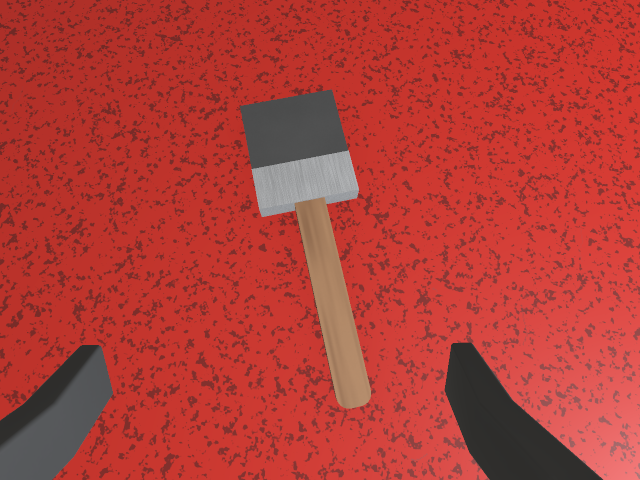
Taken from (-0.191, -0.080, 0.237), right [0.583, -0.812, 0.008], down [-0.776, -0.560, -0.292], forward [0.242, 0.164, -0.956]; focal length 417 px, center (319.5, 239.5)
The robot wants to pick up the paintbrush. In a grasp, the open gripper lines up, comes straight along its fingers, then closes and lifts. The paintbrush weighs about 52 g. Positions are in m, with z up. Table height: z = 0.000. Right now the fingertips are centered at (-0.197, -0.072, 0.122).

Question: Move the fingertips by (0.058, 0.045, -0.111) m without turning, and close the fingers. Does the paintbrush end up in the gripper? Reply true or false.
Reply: true

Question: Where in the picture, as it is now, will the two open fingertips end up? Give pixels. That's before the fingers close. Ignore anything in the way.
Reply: (215, 234) and (372, 233)

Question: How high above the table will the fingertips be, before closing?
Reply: 0.012 m
